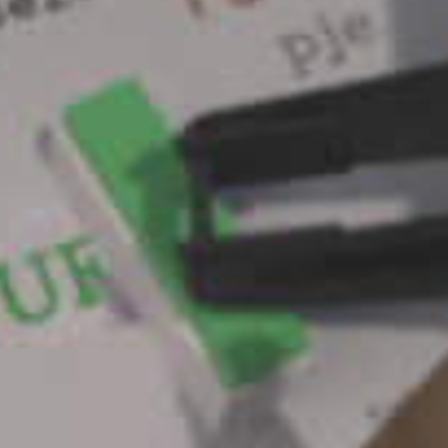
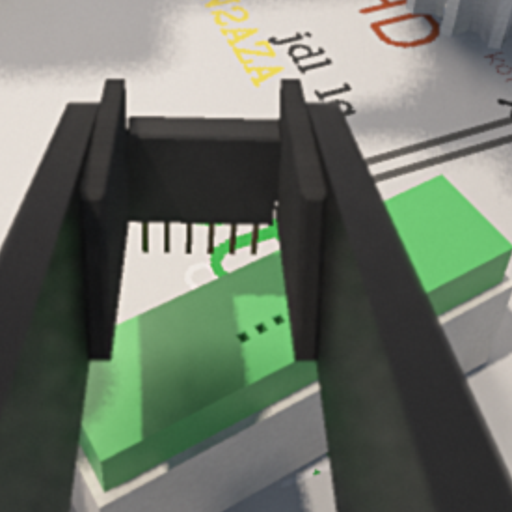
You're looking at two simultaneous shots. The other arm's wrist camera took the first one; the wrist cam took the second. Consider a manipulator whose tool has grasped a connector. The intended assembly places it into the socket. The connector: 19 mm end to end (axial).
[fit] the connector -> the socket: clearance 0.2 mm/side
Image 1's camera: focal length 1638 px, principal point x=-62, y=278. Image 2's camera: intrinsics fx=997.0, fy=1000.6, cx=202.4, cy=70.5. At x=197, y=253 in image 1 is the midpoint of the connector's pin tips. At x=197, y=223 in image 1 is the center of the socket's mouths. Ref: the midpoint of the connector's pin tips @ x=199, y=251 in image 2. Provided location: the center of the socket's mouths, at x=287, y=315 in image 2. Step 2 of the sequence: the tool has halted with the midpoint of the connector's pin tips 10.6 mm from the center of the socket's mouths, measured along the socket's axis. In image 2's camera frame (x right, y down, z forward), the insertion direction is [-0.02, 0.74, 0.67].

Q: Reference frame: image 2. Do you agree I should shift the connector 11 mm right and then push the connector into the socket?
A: No. Swing the connector's back end 5° to the near side, pivoting on its lower end. Turn it 30° counterclockwise, as seen from its back end. Then make that move, and push it straight in.
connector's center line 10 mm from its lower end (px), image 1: x=200, y=226
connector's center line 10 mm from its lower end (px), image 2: x=202, y=189
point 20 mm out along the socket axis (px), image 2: x=300, y=209
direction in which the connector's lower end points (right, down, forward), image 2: [-0.03, 0.80, 0.60]
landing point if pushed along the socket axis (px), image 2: x=198, y=304
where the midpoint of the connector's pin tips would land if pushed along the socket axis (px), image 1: x=190, y=279
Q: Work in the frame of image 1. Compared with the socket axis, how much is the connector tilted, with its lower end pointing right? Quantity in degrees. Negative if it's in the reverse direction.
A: +5
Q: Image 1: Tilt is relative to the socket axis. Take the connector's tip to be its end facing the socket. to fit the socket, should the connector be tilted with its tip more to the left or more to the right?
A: left
